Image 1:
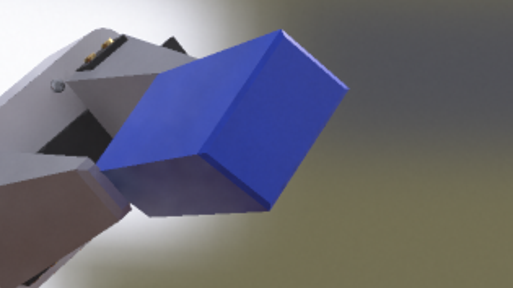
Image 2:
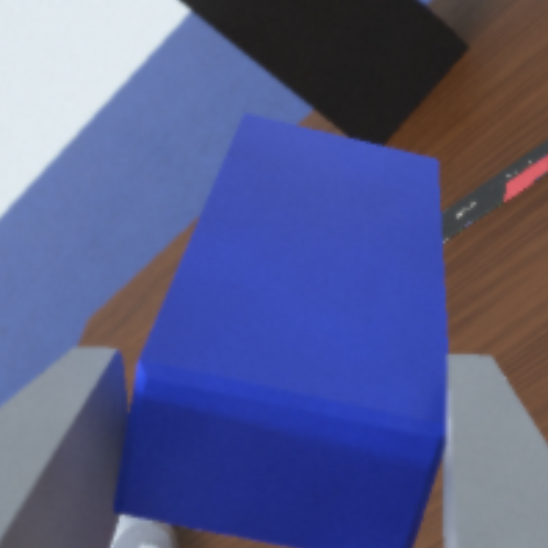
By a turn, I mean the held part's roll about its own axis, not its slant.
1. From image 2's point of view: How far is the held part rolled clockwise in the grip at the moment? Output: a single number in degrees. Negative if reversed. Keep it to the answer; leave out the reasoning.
13
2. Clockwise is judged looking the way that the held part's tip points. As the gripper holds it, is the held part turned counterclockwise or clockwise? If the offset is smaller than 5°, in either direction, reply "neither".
clockwise
